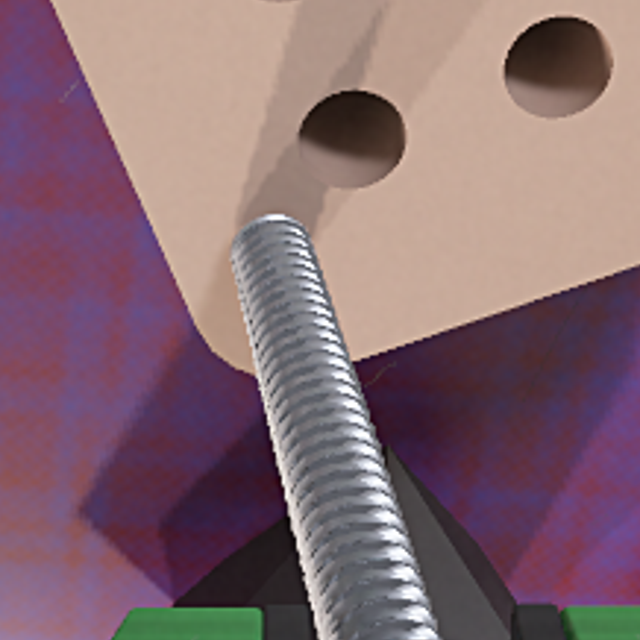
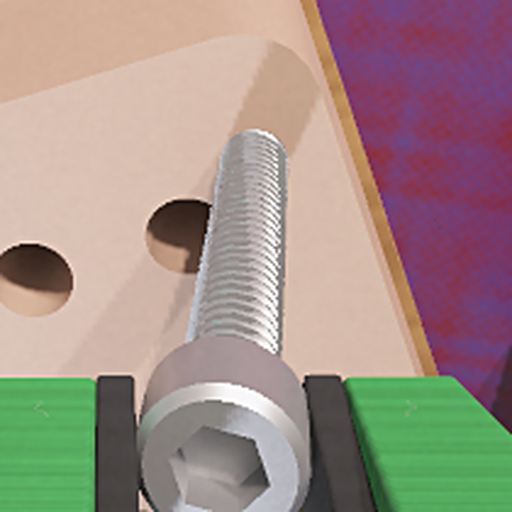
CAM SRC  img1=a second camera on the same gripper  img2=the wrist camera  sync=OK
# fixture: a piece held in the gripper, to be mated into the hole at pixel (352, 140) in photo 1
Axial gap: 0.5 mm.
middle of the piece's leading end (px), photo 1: [270, 246]
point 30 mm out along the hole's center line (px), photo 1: [422, 395]
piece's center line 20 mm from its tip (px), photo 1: [323, 438]
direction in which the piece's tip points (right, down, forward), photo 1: [-0.15, -0.45, 0.88]
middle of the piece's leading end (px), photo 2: [254, 160]
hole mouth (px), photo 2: [187, 236]
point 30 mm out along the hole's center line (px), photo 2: [185, 466]
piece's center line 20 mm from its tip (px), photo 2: [243, 262]
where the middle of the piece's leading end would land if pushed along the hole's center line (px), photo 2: [254, 157]
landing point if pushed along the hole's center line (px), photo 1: [269, 243]

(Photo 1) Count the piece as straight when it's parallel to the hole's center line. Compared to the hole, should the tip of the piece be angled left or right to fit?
Right.

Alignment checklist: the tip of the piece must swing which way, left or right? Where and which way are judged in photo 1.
right

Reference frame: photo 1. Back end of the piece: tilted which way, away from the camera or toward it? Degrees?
Away from the camera, 6°

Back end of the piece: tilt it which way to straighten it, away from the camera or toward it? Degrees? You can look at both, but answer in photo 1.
Toward the camera, 6°

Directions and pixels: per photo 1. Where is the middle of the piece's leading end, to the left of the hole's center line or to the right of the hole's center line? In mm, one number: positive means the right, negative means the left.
-7

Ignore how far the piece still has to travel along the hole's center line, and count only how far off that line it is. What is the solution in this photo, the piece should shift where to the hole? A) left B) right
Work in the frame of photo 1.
B

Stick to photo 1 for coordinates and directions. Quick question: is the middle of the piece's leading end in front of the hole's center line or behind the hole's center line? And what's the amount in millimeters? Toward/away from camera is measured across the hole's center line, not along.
behind, 7 mm

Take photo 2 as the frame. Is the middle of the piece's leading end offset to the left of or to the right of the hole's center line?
right

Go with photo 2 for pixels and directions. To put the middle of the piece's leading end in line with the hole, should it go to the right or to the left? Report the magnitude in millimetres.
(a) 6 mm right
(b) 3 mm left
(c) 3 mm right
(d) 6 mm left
d
